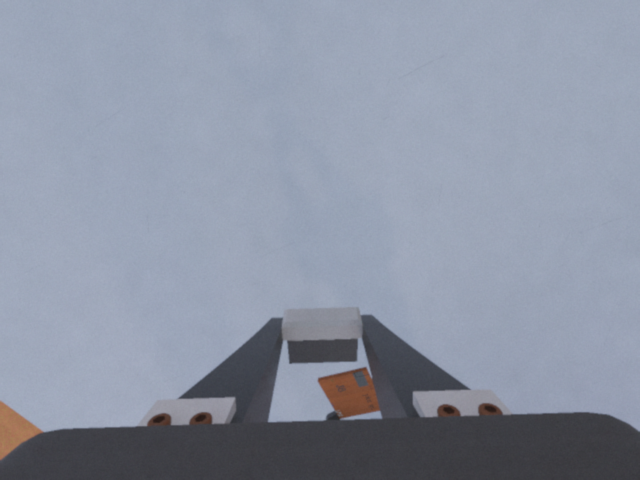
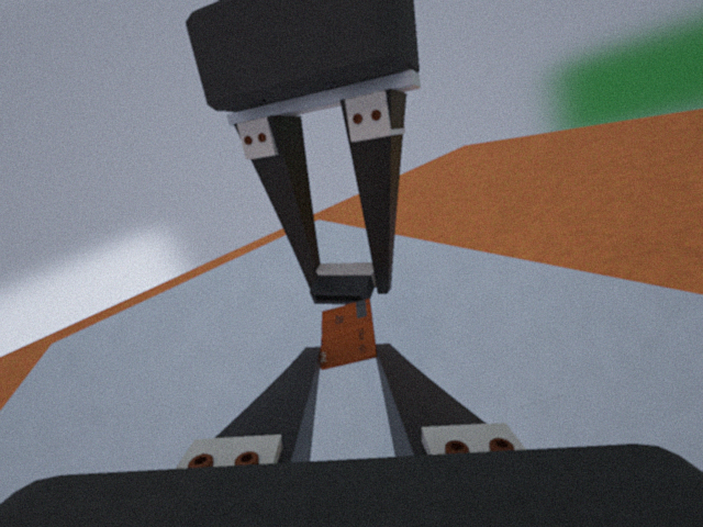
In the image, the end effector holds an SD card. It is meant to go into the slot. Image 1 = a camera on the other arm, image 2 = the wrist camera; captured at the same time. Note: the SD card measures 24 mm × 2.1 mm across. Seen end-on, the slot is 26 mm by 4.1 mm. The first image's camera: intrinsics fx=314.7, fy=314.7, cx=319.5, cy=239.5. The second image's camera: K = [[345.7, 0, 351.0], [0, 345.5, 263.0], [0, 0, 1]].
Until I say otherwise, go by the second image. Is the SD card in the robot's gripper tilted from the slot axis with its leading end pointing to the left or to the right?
left
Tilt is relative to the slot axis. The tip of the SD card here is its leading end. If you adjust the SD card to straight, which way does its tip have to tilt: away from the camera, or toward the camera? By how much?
Toward the camera, 7.6 degrees
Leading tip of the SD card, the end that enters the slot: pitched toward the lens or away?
Away
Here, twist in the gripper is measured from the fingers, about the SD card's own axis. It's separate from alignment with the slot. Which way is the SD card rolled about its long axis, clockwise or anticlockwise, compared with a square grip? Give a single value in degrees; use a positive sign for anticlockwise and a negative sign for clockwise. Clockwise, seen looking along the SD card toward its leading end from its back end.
17.0
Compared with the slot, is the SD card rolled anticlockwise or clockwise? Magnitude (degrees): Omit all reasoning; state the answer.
anticlockwise, 2.9°
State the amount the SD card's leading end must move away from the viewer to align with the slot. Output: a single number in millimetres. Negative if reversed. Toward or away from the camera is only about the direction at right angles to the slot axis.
7
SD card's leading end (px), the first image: (341, 373)
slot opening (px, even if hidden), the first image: (323, 355)
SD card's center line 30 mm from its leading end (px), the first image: (360, 410)
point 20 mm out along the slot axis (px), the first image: (324, 386)
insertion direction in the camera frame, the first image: [-0.03, -0.91, -0.42]
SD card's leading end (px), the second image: (346, 306)
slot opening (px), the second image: (337, 298)
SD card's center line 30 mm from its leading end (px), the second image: (348, 358)
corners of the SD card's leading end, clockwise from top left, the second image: (321, 310), (369, 298), (370, 301), (323, 313)
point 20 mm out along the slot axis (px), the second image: (323, 328)
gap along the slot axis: 8 mm
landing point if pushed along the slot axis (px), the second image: (351, 294)
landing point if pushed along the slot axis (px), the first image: (341, 360)
